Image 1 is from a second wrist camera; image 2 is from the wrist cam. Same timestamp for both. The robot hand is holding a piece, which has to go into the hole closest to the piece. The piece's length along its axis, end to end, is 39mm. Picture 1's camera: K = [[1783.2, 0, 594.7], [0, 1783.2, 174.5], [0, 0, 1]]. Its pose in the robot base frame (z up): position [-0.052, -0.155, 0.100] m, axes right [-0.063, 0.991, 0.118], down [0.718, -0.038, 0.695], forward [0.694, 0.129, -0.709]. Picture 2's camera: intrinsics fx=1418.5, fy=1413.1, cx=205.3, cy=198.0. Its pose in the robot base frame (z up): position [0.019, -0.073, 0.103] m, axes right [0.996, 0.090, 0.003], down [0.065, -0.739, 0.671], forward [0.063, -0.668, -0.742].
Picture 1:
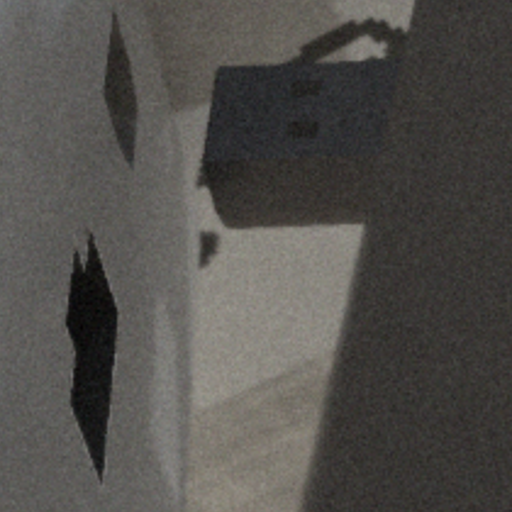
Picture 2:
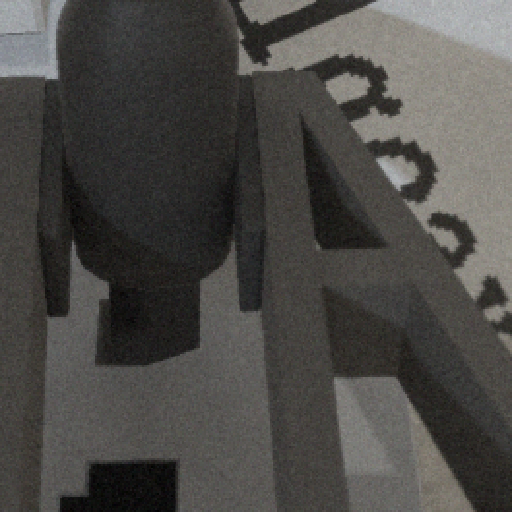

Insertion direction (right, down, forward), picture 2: [0.01, 0.74, 0.67]
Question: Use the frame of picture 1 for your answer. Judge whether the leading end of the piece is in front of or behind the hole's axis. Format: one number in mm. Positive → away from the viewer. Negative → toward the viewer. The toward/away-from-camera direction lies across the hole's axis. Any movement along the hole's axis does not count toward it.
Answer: -2
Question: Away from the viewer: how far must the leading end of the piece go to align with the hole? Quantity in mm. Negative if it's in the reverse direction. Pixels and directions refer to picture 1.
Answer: 2
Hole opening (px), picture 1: (122, 95)
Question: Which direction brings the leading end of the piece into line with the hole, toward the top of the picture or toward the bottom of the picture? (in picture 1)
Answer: Up
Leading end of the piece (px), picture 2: (155, 324)
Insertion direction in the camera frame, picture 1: [-0.99, 0.11, -0.06]
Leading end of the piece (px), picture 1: (218, 155)
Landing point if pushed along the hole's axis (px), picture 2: (157, 368)
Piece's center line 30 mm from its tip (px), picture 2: (148, 62)
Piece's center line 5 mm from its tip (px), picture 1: (300, 152)
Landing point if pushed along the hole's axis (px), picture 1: (123, 165)
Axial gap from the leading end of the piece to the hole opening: 6 mm
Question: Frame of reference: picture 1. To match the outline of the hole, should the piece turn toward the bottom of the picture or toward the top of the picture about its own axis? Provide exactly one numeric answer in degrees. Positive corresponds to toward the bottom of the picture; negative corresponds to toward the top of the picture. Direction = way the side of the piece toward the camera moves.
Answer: -2
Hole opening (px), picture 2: (138, 331)
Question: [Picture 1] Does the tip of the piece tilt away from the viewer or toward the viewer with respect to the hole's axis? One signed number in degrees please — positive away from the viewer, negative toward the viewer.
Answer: 3
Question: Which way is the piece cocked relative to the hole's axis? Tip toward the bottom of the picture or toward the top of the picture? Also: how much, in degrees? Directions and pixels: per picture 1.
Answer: Up, 4°
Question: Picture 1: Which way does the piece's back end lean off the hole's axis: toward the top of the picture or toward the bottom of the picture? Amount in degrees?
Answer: Down, 4°
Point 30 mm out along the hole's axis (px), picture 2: (124, 68)
